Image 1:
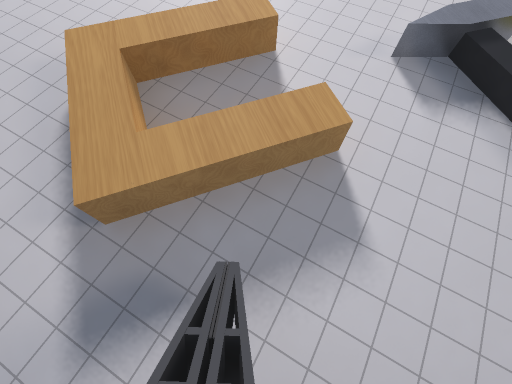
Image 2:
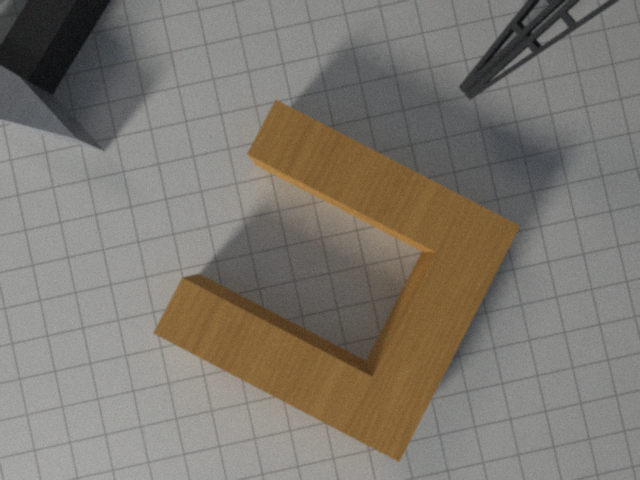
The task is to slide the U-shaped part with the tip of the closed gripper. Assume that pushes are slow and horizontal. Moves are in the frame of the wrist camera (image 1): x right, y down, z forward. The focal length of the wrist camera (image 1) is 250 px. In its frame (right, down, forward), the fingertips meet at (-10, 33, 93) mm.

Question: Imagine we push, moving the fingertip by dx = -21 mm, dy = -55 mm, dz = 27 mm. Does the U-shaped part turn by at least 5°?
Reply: No.

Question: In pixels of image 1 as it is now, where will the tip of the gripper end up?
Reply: (191, 145)

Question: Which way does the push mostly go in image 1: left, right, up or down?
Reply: up

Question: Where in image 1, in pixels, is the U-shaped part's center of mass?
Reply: (180, 92)

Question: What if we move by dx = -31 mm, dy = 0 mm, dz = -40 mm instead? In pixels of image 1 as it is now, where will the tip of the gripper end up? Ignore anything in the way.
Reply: (57, 348)
